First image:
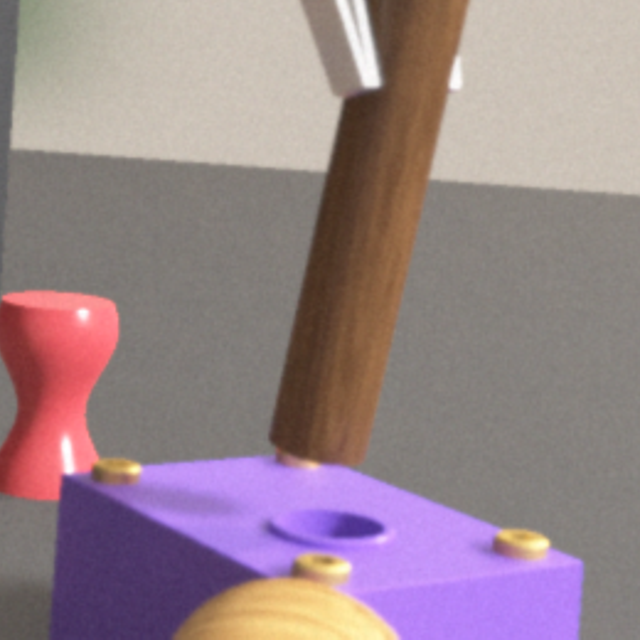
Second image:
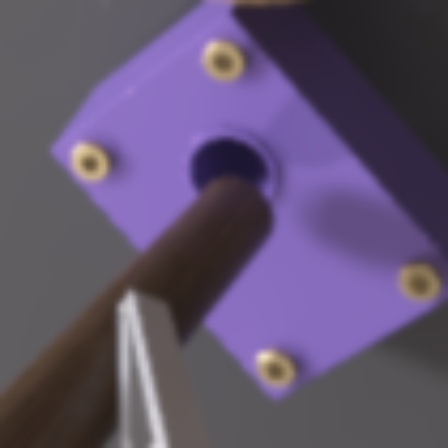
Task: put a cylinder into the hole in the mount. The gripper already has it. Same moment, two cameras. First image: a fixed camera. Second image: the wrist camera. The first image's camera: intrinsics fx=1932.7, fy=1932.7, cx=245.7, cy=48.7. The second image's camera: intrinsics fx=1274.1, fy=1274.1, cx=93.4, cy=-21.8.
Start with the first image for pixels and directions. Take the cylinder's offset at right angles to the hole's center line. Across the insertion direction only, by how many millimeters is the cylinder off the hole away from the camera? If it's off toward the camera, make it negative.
+2.4 mm

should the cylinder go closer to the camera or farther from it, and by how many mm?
closer to the camera, 2.4 mm

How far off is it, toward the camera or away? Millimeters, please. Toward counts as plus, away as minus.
-2.4 mm

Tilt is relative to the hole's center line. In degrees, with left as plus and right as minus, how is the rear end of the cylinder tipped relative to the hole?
-8°

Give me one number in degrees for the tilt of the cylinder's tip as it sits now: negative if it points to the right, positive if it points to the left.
+8°

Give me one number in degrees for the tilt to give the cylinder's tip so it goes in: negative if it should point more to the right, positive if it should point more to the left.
-8°

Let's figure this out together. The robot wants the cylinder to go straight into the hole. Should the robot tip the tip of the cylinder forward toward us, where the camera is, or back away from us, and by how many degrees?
Forward toward us, 6 degrees.

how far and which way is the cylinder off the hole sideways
2.6 mm left

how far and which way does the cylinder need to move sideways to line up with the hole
2.6 mm right
